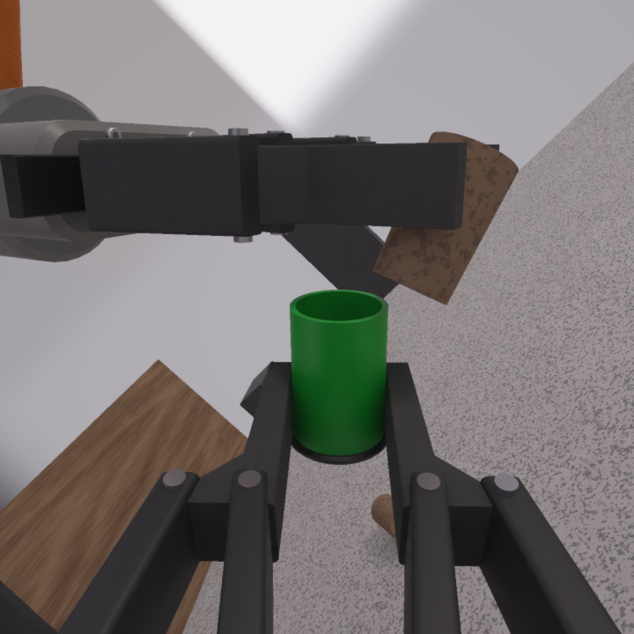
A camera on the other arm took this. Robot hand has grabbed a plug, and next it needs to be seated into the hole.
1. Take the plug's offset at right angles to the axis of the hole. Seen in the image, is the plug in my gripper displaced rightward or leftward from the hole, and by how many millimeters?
Rightward, 17.5 mm
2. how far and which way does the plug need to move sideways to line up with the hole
17.5 mm left
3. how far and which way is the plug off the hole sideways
17.5 mm right
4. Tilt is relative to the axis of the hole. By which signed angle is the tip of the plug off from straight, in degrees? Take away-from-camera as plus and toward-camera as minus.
-17°
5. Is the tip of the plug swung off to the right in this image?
No.
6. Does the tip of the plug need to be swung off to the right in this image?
Yes.
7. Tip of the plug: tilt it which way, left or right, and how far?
24° to the right
